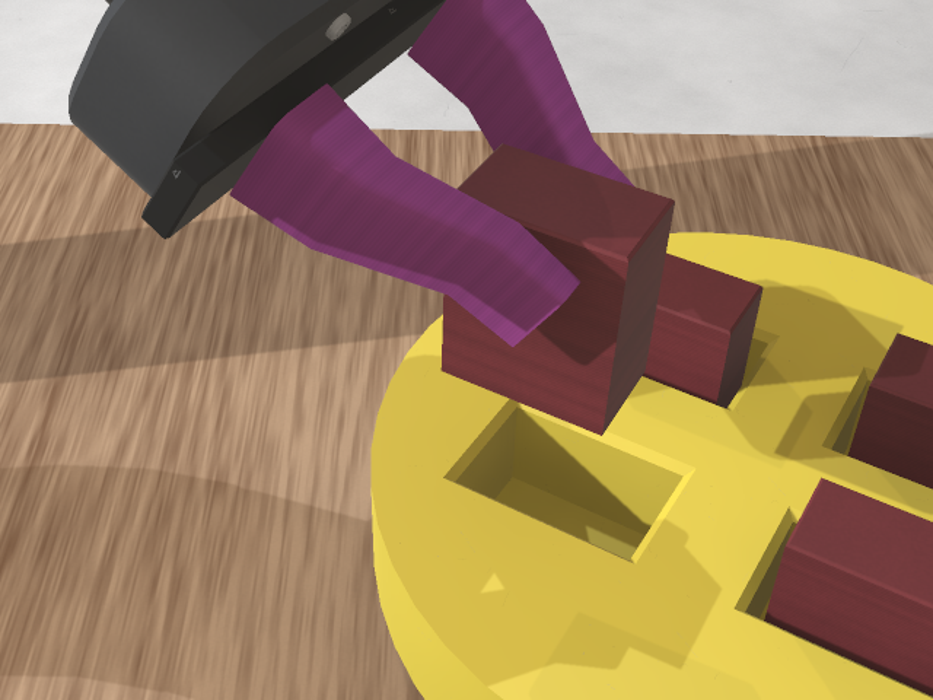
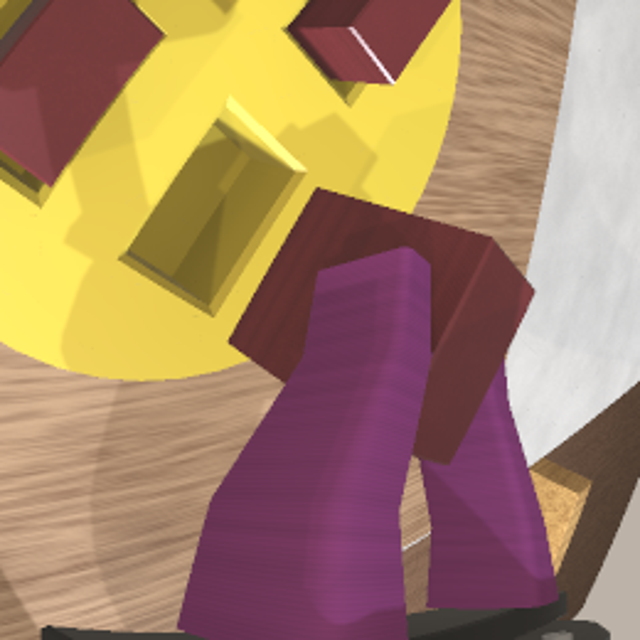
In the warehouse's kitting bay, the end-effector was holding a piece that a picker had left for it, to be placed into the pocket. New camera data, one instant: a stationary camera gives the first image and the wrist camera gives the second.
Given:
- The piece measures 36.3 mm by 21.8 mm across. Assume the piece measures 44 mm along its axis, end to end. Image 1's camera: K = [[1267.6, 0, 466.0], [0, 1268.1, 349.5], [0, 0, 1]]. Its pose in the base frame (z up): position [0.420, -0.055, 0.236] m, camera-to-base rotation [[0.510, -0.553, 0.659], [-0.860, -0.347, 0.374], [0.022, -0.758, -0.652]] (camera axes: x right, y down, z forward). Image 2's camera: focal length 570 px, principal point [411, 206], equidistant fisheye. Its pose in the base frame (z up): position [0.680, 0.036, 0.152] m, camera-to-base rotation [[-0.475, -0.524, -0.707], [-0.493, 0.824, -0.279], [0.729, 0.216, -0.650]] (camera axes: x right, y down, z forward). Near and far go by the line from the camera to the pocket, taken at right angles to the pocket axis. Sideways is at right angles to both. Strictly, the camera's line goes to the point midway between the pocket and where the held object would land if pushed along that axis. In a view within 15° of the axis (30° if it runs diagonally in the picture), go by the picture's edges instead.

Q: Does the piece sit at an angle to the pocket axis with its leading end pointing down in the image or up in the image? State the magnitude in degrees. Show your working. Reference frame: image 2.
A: Leading end at [302, 284]
30 mm back along its center line: [407, 333]
If it were straight, that would be at [404, 336]
The difference has a component of 3.5 px up in the image
At about 5.57 px/mm, that's 3.5 / 5.57 = 0.6 mm
Its tail end leans asin(0.6 / 30) = 1° that way, so its leading end points down in the image
Answer: 1° down

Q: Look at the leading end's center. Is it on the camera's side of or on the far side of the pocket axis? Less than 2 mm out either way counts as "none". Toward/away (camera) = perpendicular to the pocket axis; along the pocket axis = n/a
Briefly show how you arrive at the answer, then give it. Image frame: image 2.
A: Image 2: leading end at [302, 284], pocket at [219, 211]
Image 1: leading end at [543, 373], pocket at [570, 472]
Let g be the gap along the axis, d the offset away from image 2's camera, and s the offset downward in image 2
s ≈ 6.4 mm
In image 2 it looks 22.6 mm out along the axis: 0.52 g + 0.85 d - 0.04 s = 22.6
In image 1 it looks 19.7 mm out along the axis: 0.7 g - 0.69 d + 0.18 s = 19.7
Solving: g = 33.1 mm, d = 6.7 mm
Answer: Far side

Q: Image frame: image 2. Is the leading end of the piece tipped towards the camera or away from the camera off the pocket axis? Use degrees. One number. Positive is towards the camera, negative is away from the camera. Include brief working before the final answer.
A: Leading end at [302, 284]
30 mm back along its center line: [407, 333]
If it were straight, that would be at [404, 336]
The difference has a component of 1.4 px away from the camera
At about 3.33 px/mm, that's 1.4 / 3.33 = 0.4 mm
Its tail end leans asin(0.4 / 30) = 1° that way, so its leading end points towards the camera
Answer: +1

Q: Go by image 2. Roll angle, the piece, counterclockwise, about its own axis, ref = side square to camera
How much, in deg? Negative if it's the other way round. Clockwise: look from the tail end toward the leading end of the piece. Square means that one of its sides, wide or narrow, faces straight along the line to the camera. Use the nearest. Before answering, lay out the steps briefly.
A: Across its leading end, its midline runs from [263, 355] to [342, 214]
Square to the camera, that would run from [268, 357] to [338, 211]
So it's rolled about 5° clockwise
Answer: -5

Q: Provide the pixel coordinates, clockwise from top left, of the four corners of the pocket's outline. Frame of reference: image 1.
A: [517, 400], [684, 470], [630, 554], [455, 475]

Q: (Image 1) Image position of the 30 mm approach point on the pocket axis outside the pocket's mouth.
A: [581, 374]

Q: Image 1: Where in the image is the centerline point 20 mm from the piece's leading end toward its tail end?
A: [551, 299]

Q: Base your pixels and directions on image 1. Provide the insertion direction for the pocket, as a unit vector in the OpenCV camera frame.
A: [-0.02, 0.76, 0.65]

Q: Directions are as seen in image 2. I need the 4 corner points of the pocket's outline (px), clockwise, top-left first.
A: [230, 106], [299, 172], [212, 308], [127, 256]

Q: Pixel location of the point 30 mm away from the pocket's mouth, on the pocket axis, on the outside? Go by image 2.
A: [286, 242]

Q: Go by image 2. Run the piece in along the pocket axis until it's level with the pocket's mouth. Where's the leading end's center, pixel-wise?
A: [226, 243]

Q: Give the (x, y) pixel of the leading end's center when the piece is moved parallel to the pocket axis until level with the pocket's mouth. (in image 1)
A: [534, 483]
